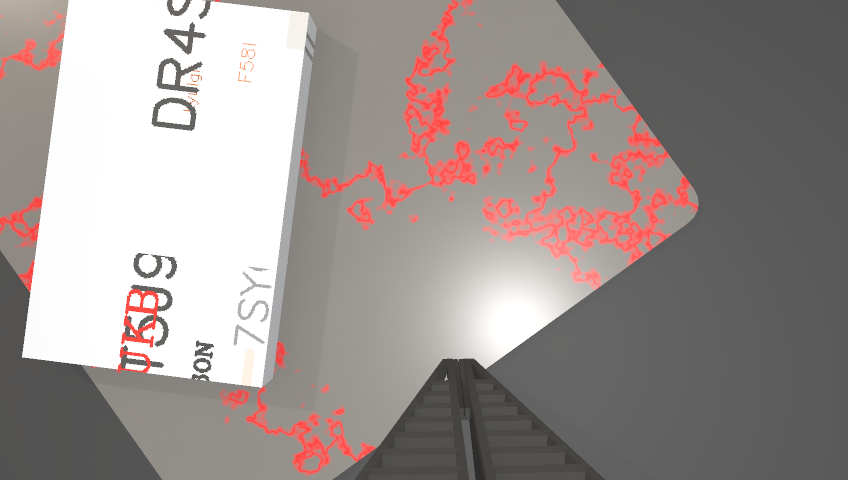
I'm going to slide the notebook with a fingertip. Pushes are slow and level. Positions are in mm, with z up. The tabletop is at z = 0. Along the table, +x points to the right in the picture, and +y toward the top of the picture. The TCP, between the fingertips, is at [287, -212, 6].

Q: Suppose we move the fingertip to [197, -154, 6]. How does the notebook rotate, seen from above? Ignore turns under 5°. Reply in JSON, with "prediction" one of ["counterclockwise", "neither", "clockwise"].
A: {"prediction": "neither"}

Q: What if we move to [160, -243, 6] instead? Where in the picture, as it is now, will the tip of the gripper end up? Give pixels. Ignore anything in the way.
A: [108, 446]

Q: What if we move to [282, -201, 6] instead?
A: [445, 331]
